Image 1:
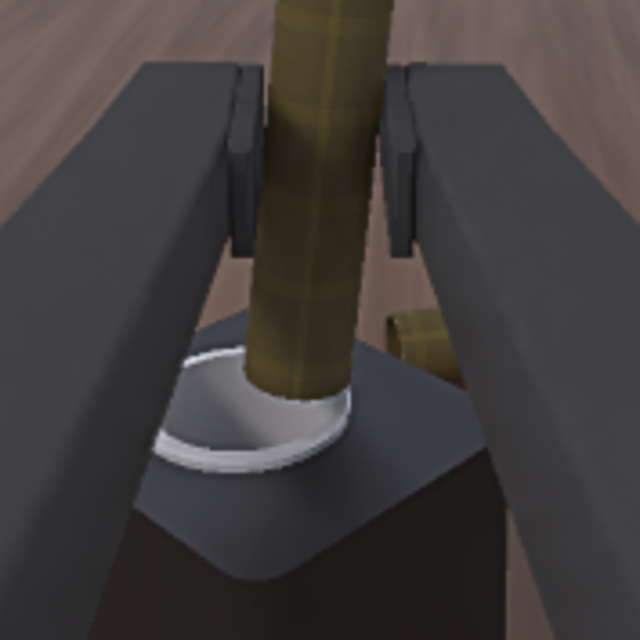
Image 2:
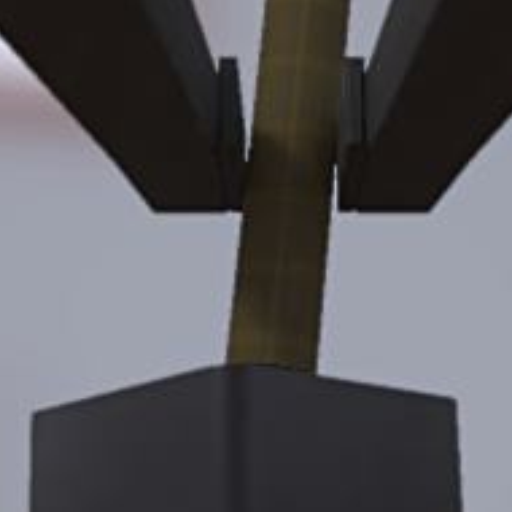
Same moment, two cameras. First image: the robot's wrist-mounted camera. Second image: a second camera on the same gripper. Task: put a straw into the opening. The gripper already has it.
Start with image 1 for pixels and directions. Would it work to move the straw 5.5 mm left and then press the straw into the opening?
No. Swing the straw's back end 6.8° left, pivoting on its tip. Then make that move, and slide it straight in.

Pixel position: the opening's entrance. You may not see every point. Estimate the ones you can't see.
[243, 398]

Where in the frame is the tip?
[297, 372]

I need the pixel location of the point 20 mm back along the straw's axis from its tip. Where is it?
[316, 186]

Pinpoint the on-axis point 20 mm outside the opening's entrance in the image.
[235, 216]

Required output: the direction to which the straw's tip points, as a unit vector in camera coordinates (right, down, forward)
[-0.10, 0.96, 0.27]

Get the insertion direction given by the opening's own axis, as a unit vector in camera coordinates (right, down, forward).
[0.02, 0.96, 0.29]

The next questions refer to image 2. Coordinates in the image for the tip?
[270, 373]

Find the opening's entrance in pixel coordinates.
[223, 401]

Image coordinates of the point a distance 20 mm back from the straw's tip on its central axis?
[286, 213]

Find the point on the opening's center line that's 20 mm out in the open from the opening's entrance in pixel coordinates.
[221, 238]

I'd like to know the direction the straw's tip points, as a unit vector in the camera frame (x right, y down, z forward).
[-0.09, 0.98, -0.20]

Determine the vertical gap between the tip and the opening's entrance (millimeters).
3.1

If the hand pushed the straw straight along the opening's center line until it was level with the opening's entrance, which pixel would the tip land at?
[271, 399]

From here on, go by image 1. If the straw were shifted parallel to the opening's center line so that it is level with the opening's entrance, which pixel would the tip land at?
[297, 399]
